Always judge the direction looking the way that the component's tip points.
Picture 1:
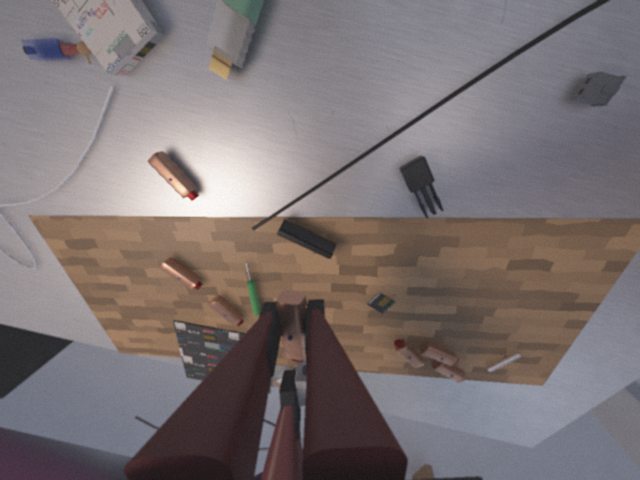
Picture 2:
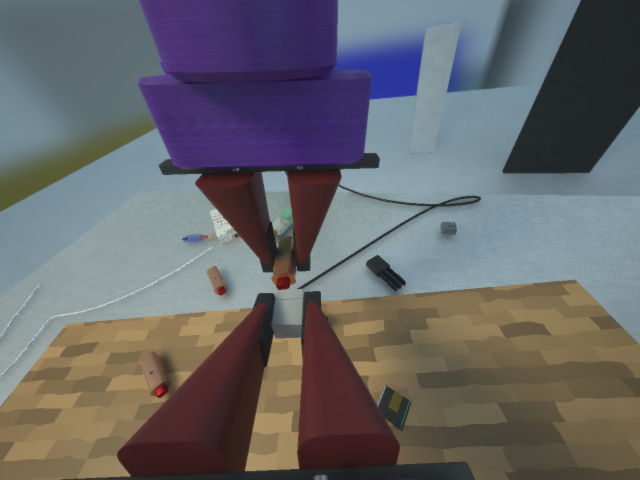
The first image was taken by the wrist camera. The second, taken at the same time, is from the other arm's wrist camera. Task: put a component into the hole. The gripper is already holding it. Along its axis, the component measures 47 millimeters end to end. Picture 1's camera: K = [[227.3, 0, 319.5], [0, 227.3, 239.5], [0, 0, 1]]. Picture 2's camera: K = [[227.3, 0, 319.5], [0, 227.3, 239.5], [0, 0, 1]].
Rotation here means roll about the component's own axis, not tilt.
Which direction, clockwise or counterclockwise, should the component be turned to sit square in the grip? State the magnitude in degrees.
17 deg counterclockwise
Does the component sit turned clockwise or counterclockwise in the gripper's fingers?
Clockwise
